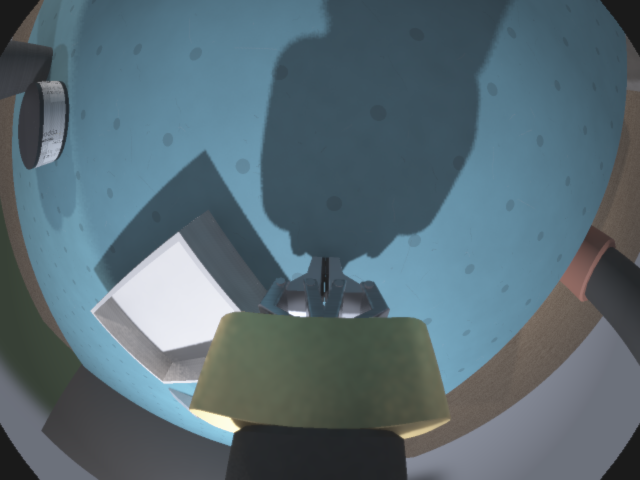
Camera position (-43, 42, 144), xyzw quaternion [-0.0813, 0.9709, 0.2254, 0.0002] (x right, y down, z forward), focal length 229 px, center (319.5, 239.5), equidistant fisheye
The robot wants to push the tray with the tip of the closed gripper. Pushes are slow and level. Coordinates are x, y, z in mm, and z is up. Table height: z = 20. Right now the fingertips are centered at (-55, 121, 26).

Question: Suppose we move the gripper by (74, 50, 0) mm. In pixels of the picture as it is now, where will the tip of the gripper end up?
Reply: (219, 308)

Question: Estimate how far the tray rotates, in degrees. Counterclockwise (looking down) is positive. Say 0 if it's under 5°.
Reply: 0

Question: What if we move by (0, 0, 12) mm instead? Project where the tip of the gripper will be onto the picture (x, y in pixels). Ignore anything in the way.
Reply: (324, 284)

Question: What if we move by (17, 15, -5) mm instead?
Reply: (295, 282)
